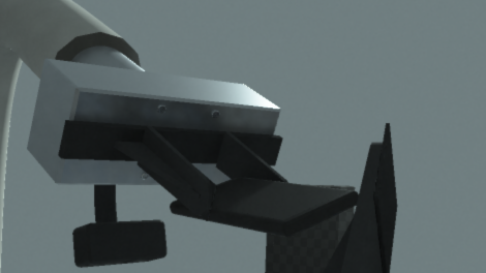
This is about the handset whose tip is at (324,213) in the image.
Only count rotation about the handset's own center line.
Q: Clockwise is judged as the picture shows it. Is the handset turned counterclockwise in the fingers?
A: Yes
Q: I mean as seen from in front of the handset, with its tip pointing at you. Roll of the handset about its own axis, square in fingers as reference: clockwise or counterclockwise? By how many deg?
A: Counterclockwise, 20.2°
